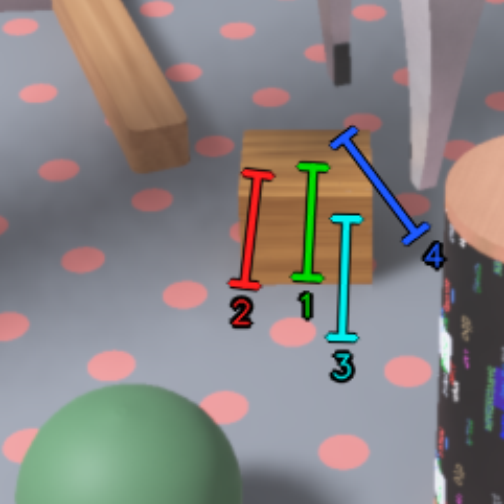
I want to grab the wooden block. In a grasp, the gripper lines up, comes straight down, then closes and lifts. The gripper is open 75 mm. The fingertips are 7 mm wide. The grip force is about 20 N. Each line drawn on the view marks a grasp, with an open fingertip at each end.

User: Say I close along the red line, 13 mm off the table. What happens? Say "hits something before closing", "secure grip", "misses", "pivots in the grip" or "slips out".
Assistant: secure grip
